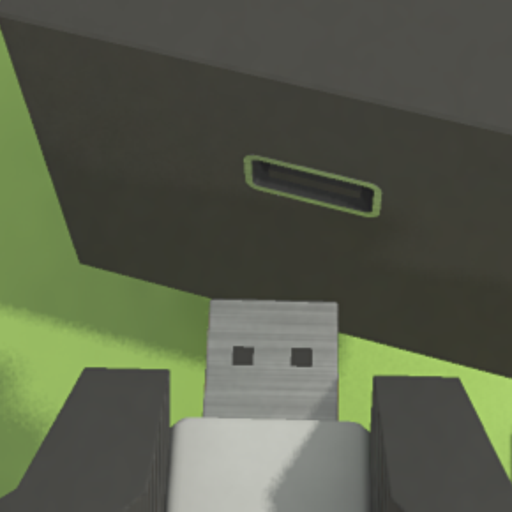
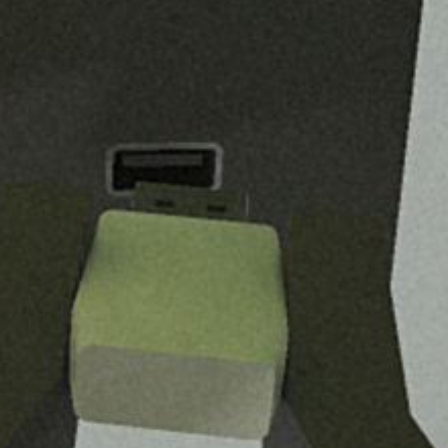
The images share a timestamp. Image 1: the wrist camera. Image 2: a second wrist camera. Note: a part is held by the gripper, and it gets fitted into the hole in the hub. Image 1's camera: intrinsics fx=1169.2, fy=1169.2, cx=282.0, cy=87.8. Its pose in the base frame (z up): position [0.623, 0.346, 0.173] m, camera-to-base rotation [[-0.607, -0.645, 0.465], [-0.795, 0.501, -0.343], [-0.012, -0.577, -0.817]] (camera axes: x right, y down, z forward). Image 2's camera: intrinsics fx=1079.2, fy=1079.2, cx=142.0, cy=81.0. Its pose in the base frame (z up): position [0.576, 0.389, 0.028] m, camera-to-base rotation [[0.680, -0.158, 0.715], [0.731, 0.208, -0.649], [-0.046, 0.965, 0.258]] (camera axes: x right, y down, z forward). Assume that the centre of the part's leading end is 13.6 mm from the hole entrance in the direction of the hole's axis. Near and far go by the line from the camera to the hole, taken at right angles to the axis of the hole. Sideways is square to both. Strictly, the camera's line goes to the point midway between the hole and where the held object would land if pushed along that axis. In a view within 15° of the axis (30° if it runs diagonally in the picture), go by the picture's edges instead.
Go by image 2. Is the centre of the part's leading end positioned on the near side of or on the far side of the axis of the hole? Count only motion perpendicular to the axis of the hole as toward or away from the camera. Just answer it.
near side
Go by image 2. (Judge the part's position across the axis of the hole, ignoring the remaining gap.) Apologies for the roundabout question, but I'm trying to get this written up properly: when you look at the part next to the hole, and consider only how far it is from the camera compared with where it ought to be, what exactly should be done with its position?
Move it farther from the camera
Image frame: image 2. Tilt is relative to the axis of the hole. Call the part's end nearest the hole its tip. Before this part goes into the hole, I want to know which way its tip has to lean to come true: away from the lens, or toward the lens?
Toward the lens
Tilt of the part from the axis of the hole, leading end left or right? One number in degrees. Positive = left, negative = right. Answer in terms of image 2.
-13
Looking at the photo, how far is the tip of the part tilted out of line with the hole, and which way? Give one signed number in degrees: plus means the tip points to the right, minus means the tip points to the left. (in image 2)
13°
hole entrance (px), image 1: (312, 186)
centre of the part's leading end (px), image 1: (273, 309)
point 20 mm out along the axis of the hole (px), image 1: (253, 368)
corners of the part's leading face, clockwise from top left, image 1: (209, 297), (338, 300), (335, 321), (211, 317)
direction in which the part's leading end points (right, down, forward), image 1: [0.02, -0.81, 0.59]
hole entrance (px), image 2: (164, 169)
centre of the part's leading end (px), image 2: (190, 205)
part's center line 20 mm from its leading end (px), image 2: (182, 289)
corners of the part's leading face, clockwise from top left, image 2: (136, 180), (248, 191), (244, 230), (133, 219)
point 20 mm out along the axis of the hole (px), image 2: (204, 235)
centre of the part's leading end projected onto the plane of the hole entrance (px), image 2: (164, 163)
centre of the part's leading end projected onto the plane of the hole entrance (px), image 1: (311, 189)
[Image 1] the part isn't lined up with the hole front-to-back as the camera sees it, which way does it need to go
forward, toward the camera
